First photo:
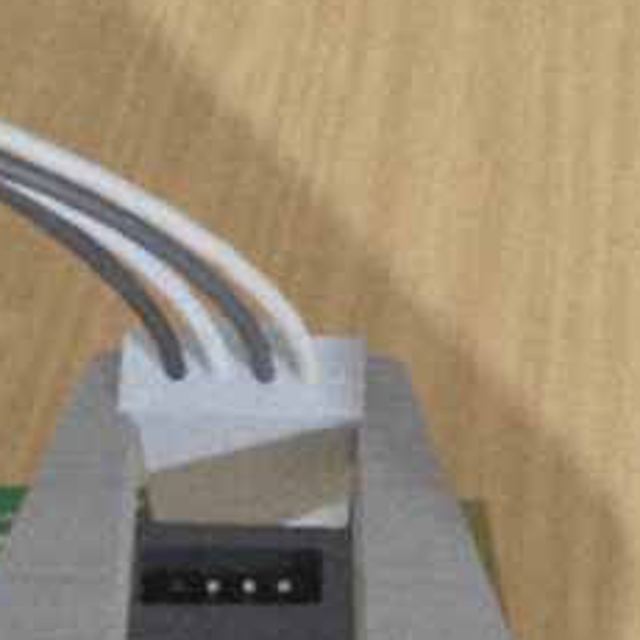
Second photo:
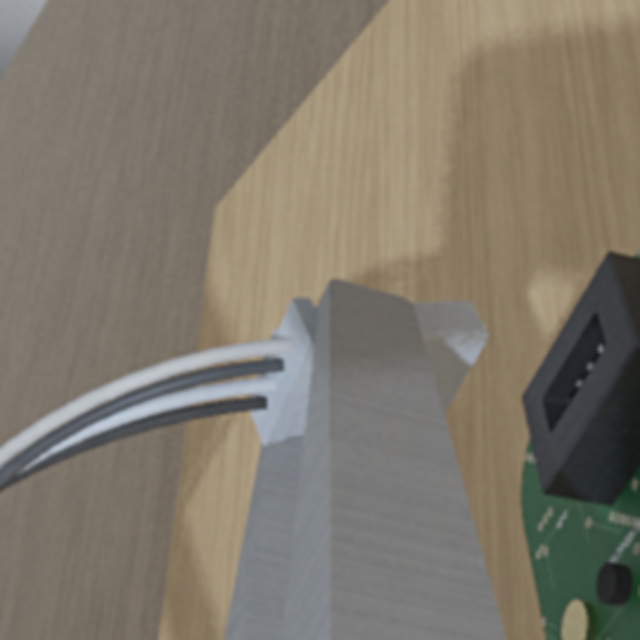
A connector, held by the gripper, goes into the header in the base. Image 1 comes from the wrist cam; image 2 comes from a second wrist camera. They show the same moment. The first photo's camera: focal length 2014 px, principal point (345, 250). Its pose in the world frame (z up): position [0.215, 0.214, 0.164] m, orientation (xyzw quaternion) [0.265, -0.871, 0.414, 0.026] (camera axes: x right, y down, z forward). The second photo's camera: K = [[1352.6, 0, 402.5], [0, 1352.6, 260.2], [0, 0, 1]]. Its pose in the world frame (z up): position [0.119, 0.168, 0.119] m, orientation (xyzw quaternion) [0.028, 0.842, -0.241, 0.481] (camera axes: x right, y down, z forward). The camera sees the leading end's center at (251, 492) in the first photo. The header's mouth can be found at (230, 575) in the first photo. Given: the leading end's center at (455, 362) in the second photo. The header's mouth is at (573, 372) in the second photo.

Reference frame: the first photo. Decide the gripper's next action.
Swing the connector's rear end 18° away from the viewer, pivoting on its leading end. Turn it 2° anticlockwise, as seen from its rear end. Shift the connector 1.7 mm to the left and 4.6 mm away from the viewer. Then guide it straight in.
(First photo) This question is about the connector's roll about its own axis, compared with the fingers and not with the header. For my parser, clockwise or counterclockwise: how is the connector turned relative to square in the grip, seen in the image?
clockwise
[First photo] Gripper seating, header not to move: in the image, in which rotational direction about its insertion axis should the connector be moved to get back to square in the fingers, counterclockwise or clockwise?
Counterclockwise
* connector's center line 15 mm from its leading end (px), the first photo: (245, 413)
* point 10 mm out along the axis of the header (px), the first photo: (229, 499)
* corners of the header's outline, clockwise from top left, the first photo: (140, 546), (322, 547), (323, 605), (136, 604)
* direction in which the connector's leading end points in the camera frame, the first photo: [-0.01, 0.48, 0.88]
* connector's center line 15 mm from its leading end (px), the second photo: (335, 370)
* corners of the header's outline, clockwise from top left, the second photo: (596, 308), (607, 344), (550, 435), (541, 398)
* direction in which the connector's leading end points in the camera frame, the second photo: [0.86, -0.02, 0.50]
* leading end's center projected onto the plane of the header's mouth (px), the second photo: (587, 390)
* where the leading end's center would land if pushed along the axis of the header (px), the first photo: (251, 620)
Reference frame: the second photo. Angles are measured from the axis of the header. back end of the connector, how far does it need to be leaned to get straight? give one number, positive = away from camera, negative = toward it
+13°
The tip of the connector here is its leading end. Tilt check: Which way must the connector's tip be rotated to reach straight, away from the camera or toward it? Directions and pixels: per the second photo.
The tip must be rotated 13° toward the camera.
